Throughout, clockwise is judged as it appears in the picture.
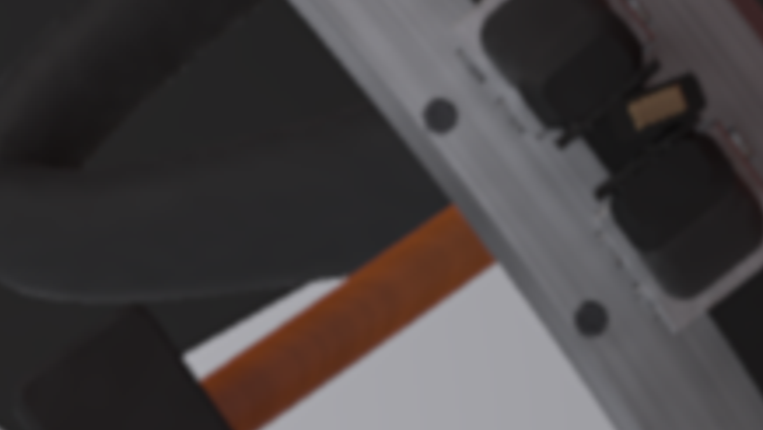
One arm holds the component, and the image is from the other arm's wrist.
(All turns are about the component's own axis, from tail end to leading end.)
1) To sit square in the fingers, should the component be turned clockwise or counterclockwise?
Counterclockwise

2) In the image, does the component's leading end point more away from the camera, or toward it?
Toward

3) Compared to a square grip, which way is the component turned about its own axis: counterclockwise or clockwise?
Clockwise
